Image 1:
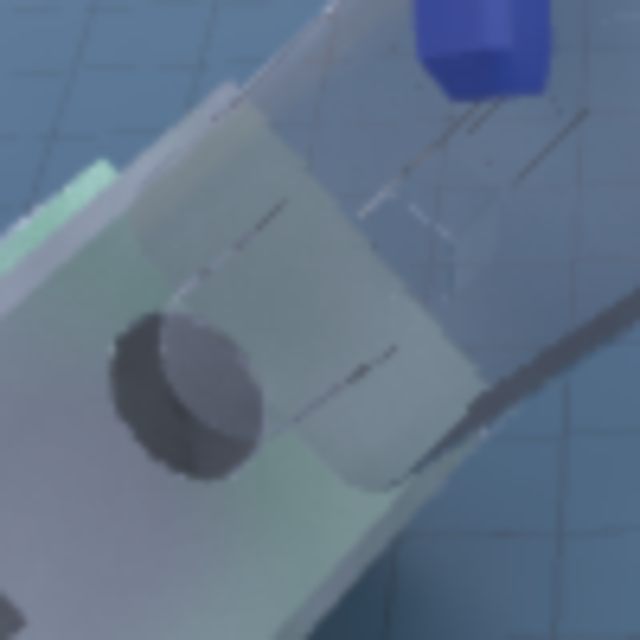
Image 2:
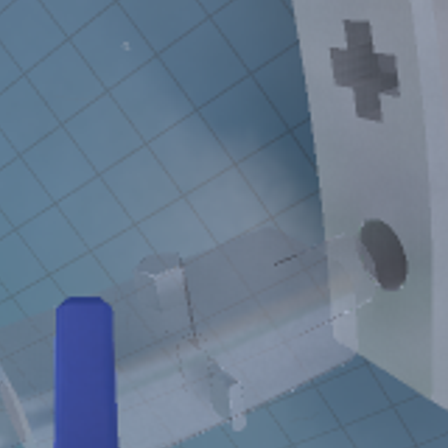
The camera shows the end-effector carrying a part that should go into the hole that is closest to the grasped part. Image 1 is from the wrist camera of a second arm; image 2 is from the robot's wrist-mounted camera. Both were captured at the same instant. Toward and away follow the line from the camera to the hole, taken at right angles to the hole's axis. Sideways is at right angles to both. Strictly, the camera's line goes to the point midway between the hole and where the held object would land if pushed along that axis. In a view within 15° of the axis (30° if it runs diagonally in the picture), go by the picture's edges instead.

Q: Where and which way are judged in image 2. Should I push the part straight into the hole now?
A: Yes. It's lined up and straight, so guide it straight in.
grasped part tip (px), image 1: x=231, y=362
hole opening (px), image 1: x=189, y=395
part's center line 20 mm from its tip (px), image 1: x=408, y=222
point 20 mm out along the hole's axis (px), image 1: x=356, y=262
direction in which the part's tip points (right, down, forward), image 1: [-0.61, 0.25, 0.76]
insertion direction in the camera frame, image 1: [-0.60, 0.24, 0.76]
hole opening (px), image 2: x=381, y=255
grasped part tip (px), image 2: x=355, y=267
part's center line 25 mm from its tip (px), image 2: x=213, y=332
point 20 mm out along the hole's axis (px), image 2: x=276, y=304
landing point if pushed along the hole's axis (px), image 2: x=381, y=255
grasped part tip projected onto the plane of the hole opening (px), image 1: x=190, y=395
